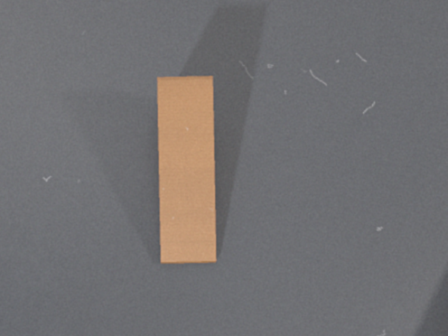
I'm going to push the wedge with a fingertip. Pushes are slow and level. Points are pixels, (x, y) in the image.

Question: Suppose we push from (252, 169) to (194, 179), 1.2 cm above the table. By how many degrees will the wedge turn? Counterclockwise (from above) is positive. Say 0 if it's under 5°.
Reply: -25
